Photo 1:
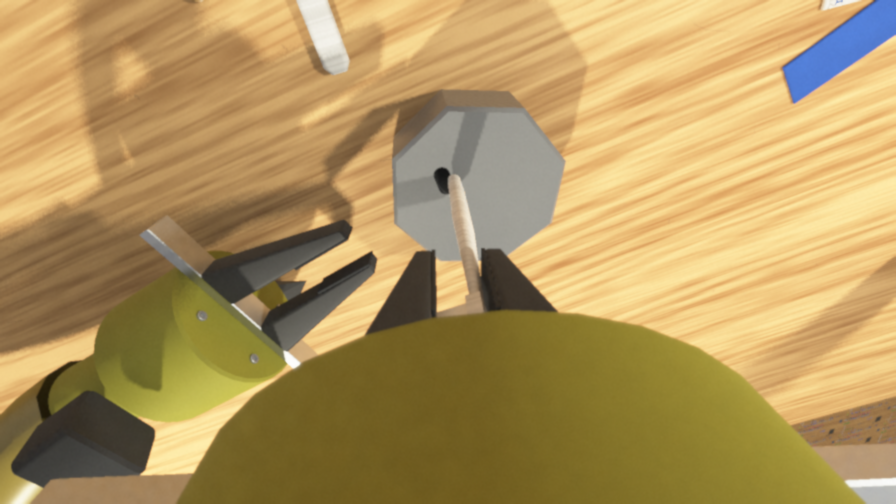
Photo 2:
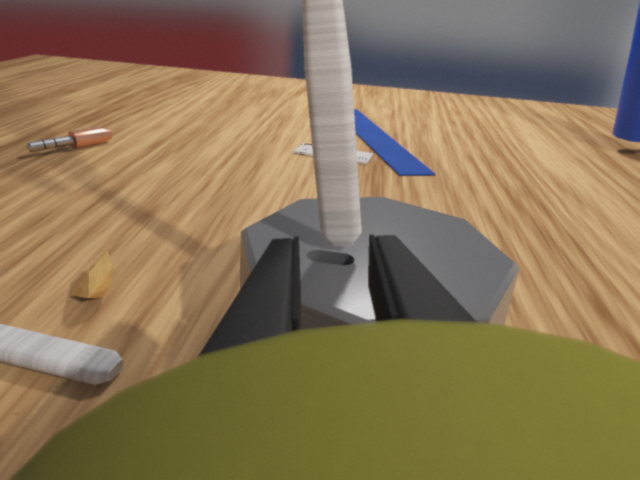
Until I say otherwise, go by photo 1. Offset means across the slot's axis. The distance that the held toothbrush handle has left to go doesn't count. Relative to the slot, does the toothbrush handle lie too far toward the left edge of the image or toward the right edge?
It lies too far toward the right edge.

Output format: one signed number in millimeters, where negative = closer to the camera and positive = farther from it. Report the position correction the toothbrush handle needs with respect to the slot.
-2.2

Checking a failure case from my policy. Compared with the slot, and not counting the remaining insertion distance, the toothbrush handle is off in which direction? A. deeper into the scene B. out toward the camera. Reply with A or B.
A

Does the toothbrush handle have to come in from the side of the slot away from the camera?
Yes

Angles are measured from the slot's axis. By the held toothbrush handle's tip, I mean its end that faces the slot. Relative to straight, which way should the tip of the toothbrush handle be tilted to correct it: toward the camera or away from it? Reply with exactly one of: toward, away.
toward

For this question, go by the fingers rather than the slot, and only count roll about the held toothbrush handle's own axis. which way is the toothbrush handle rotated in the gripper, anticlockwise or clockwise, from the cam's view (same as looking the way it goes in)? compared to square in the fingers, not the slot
anticlockwise
